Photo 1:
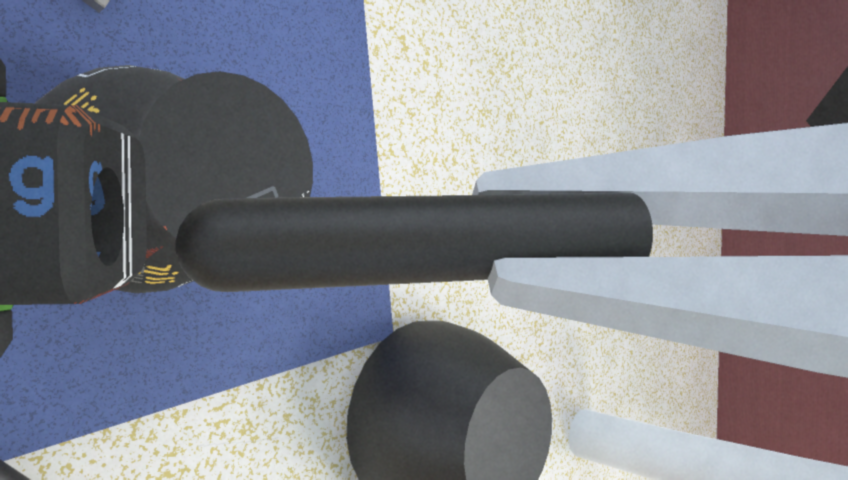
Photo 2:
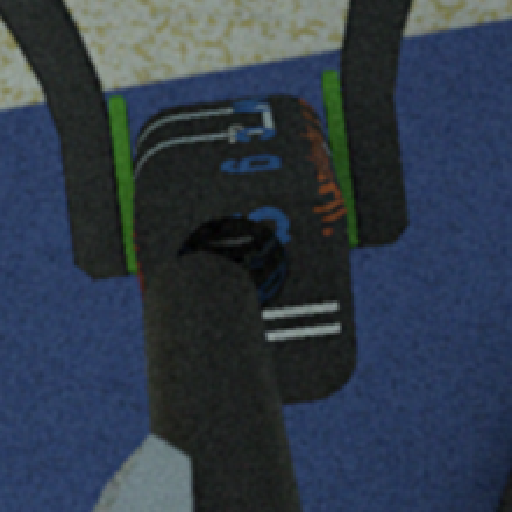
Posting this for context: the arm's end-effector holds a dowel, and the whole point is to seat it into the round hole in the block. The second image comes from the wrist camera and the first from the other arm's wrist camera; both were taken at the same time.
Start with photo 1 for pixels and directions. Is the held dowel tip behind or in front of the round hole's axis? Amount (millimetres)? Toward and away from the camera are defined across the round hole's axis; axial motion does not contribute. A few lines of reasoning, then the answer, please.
Photo 1: tip at (177, 246), round hole at (109, 216)
Photo 2: tip at (198, 286), round hole at (232, 269)
Let g be the gap along the axis, d the offset away from photo 1's camera, and s the offset downward in photo 1
s ≈ 3.9 mm
In photo 1 it looks 7.9 mm out along the axis: 0.95 g + 0.3 d - 0.01 s = 7.9
In photo 2 it looks 1.5 mm out along the axis: 0.42 g + 0.91 d - 0.02 s = 1.5
Solving: g = 9.1 mm, d = -2.5 mm
=> in front, 2.5 mm
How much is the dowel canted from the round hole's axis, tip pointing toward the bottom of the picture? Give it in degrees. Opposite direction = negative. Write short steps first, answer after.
Tip at (177, 246)
50 mm back along its center line: (530, 236)
If it were straight, that would be at (534, 247)
The difference has a component of 11.6 px toward the top of the picture
At about 6.68 px/mm, that's 11.6 / 6.68 = 1.7 mm
Its rear end leans asin(1.7 / 50) = 2° that way, so its tip points toward the bottom of the picture
=> 2
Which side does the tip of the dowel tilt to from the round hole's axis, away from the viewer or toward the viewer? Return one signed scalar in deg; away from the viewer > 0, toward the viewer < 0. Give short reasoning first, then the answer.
If it were straight, the dowel would be seen about 78° from end-on
It's seen about 80° from end-on
Its rear end leans 80 - 78 = 2° away from the viewer, so its tip points toward the viewer
=> -2
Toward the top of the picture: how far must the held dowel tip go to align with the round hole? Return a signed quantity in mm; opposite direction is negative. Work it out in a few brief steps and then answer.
Tip at (177, 246), round hole at (109, 216)
Gap along the axis ≈ 9.1 mm
Pushed straight in, it lands at (102, 246)
Its miss has a component of 29.8 px toward the bottom of the picture
Scale that way ≈ 7.59 px/mm
Offset = 29.8 / 7.59 = 3.9 mm
=> 3.9
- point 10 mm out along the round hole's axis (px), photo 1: (188, 217)
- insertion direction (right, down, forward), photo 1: [-0.98, 0.00, -0.19]
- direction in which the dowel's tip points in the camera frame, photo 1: [-0.98, 0.03, -0.21]
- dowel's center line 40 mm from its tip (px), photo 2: (225, 491)
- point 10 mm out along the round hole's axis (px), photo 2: (235, 307)
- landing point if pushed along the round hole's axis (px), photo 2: (196, 252)
